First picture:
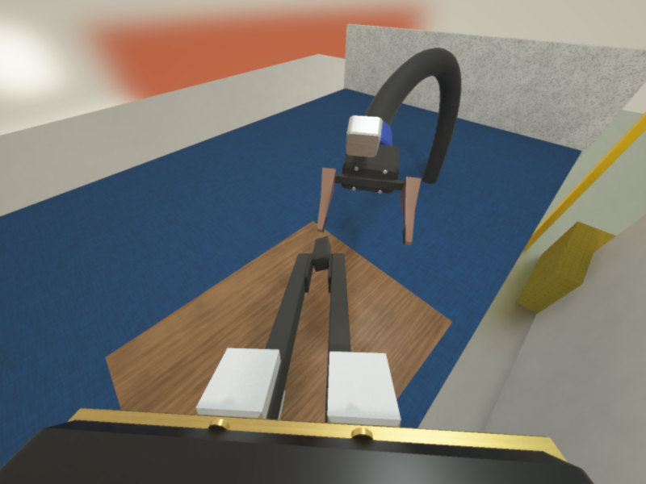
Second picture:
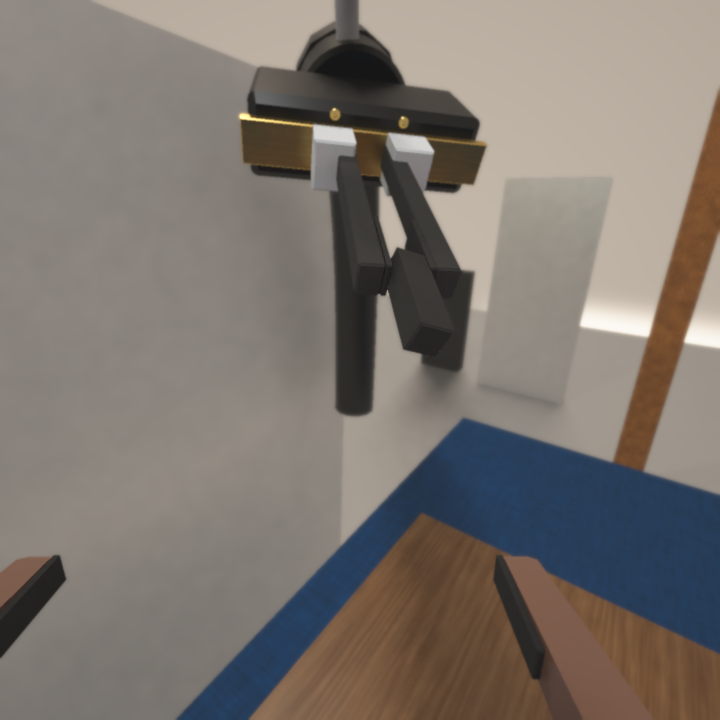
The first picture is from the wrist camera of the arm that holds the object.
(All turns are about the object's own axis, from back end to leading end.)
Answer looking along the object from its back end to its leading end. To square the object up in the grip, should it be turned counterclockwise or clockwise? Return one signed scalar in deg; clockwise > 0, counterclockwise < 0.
15
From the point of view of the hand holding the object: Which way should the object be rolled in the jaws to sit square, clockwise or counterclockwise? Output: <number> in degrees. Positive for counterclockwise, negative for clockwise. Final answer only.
-15
